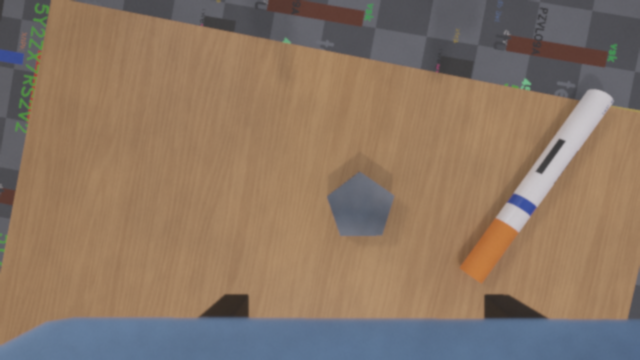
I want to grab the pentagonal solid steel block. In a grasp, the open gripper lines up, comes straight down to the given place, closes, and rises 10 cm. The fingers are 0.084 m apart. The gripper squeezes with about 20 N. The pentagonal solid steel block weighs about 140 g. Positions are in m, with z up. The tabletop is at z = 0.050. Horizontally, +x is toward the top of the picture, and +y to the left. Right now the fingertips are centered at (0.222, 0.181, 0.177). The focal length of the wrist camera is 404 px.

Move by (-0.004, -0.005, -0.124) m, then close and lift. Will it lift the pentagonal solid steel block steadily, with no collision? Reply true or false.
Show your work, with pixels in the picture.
Open fingertips: (295, 255) and (422, 255)
Their height above the table: 0.003 m
Way in: clear.
Between the pads: nothing. They close 0.007 m to the side of it.
Answer: false
